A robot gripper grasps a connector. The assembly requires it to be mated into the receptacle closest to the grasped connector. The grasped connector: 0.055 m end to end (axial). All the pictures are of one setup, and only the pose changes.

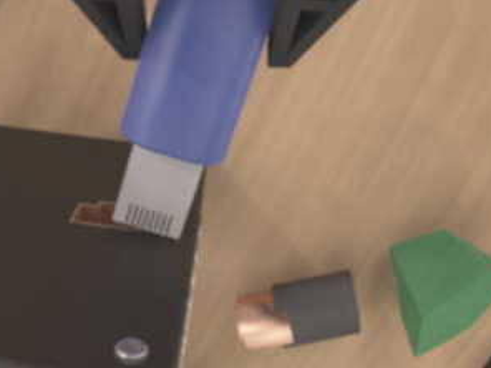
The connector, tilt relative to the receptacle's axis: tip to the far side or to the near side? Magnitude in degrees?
1° to the far side

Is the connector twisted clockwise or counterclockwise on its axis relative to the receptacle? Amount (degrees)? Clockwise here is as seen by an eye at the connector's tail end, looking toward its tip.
2° counterclockwise

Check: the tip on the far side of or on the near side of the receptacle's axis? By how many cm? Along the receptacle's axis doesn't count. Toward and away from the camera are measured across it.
0.34 cm to the near side
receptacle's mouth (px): [109, 217]

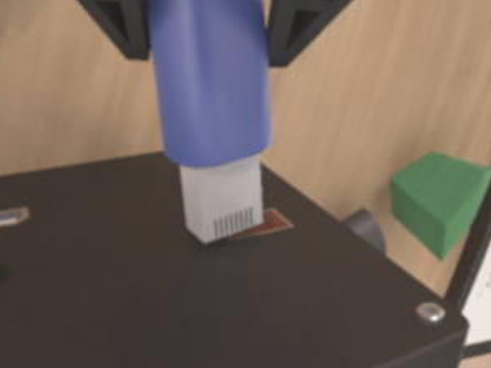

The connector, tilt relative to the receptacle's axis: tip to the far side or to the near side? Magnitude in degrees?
2° to the far side

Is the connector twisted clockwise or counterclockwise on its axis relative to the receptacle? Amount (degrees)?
6° counterclockwise

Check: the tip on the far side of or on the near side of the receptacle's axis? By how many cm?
0.32 cm to the near side
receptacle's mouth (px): [252, 224]

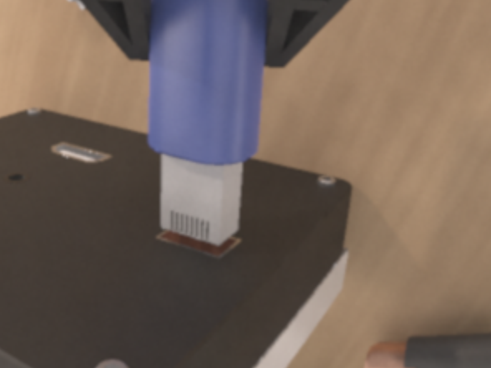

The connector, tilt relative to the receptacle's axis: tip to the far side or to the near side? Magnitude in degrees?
0°

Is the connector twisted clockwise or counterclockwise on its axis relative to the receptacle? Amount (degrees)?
0°

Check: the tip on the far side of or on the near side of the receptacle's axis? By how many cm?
0.00 cm
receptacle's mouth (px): [198, 239]

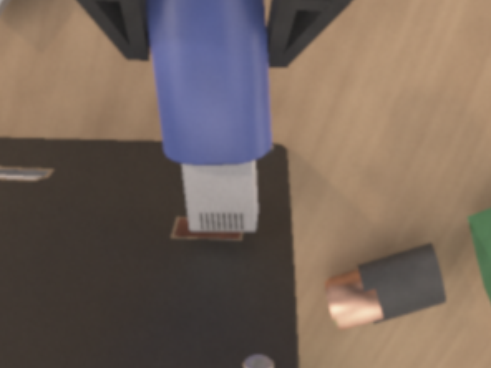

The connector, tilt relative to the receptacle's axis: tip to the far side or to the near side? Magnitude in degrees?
4° to the far side

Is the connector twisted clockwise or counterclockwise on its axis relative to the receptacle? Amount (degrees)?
2° clockwise

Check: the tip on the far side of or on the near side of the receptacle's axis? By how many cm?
0.24 cm to the near side
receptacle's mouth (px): [208, 228]

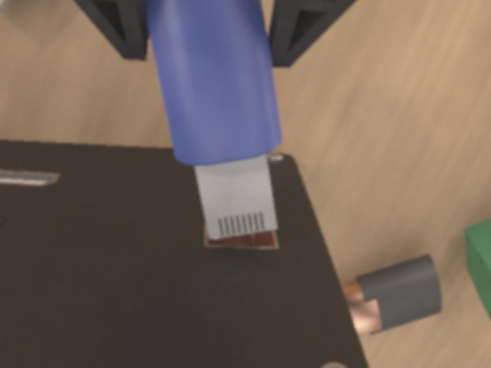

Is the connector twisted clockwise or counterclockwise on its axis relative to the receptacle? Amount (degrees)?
1° clockwise

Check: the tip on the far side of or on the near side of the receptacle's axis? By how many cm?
0.16 cm to the near side
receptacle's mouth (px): [240, 236]

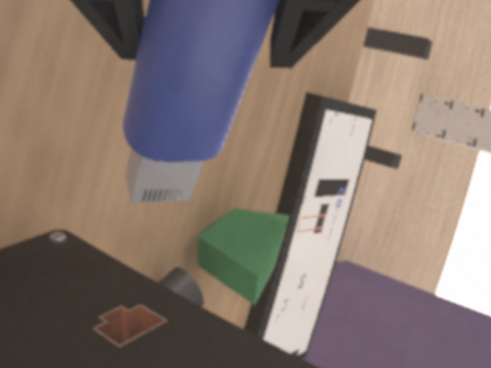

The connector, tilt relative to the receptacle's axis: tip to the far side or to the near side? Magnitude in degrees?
26° to the far side

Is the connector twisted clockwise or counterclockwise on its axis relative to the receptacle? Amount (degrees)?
30° clockwise

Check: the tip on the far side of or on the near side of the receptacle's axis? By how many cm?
1.00 cm to the far side
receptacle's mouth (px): [130, 324]

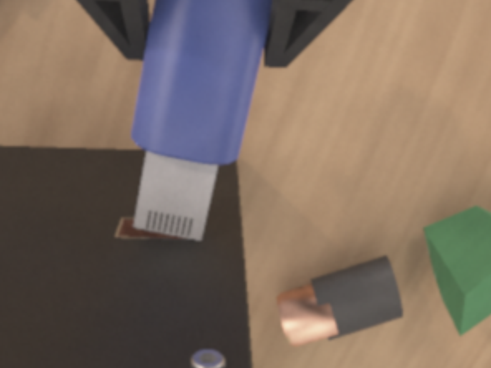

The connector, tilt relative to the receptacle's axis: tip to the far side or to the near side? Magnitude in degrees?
1° to the far side

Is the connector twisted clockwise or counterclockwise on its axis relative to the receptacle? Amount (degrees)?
0°

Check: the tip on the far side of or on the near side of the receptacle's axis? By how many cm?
0.14 cm to the near side
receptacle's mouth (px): [154, 228]

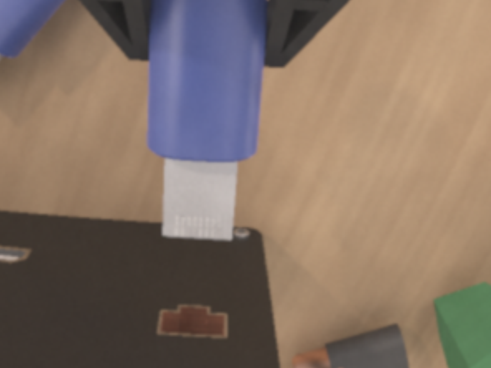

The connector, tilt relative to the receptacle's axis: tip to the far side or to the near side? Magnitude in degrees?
0°

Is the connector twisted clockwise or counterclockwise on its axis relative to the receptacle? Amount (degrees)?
0°

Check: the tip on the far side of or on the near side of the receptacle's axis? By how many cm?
0.00 cm
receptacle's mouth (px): [192, 323]
